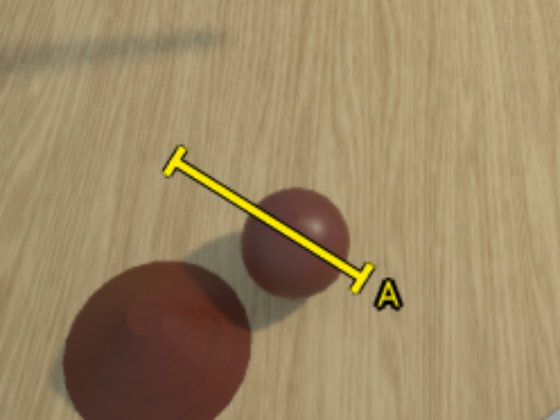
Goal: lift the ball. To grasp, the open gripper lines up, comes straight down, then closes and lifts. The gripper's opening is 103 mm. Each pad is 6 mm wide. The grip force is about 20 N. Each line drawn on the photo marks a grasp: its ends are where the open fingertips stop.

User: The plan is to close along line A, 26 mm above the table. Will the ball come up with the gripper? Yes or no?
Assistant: Yes
